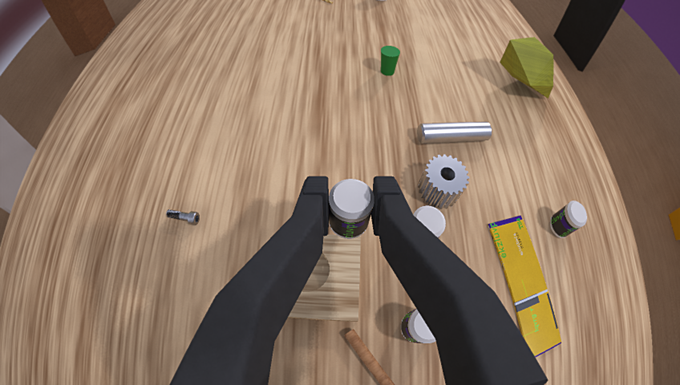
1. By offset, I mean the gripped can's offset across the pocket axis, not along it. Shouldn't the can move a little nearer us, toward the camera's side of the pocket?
Yes
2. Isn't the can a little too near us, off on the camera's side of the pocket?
No
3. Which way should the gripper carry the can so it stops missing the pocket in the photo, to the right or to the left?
It should carry it to the left.
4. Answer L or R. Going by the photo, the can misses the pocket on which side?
R
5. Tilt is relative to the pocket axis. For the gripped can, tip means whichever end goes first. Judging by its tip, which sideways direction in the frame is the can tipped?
Left
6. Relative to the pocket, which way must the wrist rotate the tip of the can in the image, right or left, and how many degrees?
Right, 2.2 degrees
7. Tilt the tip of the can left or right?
Right
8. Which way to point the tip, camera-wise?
Away from the camera.
